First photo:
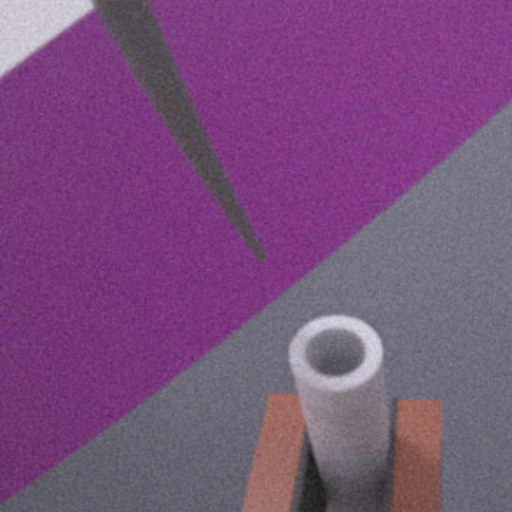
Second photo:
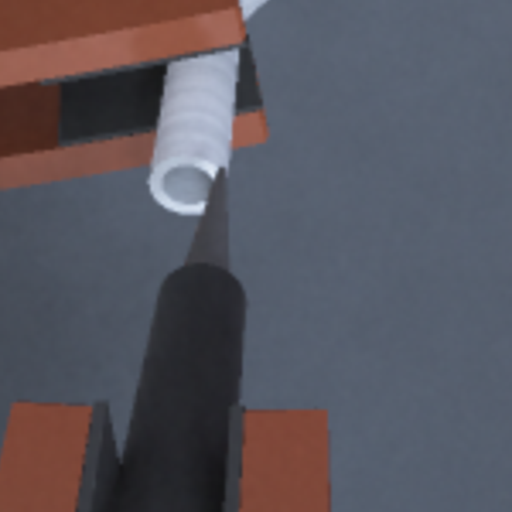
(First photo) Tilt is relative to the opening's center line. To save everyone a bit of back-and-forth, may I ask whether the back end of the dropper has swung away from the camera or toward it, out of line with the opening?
Away

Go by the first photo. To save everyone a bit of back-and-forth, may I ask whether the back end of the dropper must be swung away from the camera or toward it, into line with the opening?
Toward

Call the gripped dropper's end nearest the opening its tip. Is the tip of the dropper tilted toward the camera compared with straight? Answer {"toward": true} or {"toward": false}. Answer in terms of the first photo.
{"toward": true}

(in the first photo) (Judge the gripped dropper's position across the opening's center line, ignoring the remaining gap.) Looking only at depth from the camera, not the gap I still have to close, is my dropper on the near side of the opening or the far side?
It's on the far side.

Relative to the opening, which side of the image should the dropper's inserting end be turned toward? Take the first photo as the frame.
Left

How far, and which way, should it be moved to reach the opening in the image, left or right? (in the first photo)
5.4 mm right
